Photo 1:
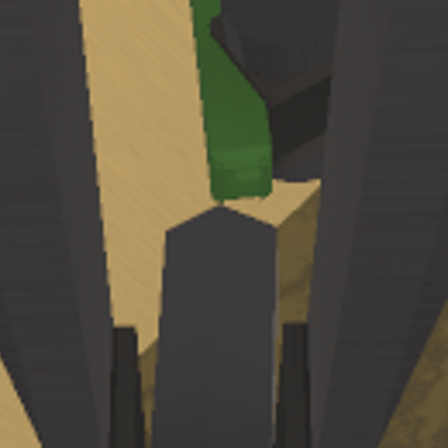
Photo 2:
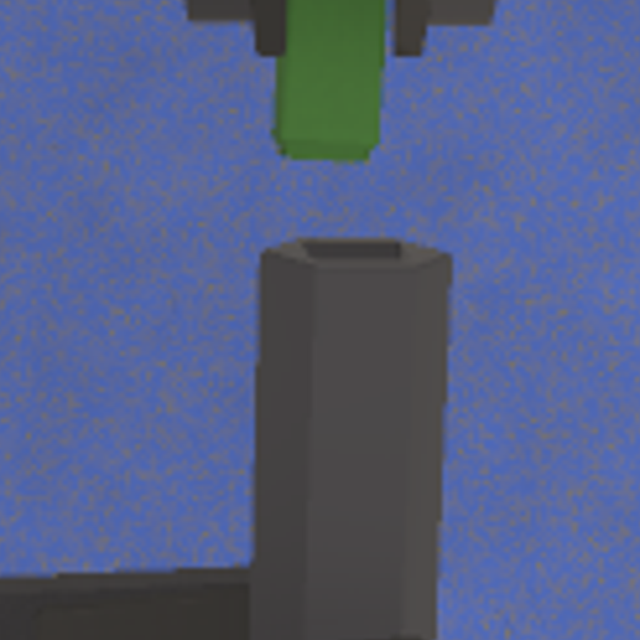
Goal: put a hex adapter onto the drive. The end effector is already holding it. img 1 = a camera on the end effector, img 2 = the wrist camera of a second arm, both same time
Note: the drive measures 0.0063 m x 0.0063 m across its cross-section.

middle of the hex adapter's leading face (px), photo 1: (222, 249)
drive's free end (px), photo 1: (242, 182)
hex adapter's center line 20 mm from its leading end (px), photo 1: (215, 409)
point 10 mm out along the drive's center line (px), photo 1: (251, 253)
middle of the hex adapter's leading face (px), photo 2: (356, 250)
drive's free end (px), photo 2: (322, 160)
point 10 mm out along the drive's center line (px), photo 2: (312, 312)
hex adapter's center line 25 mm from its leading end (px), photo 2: (343, 604)
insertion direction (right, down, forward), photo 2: [0.06, -1.00, -0.05]
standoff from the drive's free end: 6.0 mm
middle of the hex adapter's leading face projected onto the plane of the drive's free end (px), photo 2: (362, 162)
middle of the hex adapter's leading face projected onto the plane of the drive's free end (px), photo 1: (218, 208)
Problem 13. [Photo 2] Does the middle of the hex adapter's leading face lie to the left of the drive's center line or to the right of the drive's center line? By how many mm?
right, 2.6 mm
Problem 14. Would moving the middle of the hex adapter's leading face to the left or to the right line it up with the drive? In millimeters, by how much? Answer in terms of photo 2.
left, 2.6 mm
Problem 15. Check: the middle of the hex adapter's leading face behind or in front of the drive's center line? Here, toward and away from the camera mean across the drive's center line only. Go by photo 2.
behind
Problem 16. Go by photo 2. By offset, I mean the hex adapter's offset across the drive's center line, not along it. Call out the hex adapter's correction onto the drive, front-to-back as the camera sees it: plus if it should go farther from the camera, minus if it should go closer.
-3.0 mm
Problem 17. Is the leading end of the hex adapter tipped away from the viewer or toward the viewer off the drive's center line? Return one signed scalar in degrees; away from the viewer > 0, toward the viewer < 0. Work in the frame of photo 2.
-7
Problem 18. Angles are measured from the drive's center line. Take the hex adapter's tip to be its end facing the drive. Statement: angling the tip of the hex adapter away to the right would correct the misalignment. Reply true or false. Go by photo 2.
true
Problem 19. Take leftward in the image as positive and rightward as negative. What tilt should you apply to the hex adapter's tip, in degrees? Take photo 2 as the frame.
-2°
